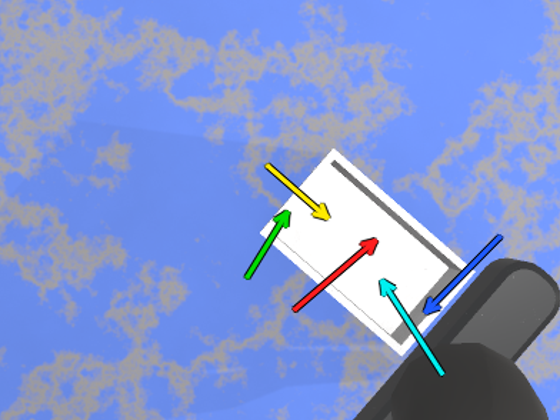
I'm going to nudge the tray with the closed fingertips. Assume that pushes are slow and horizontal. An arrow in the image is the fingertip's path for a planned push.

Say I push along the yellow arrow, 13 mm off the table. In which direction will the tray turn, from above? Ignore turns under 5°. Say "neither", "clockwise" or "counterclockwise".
neither
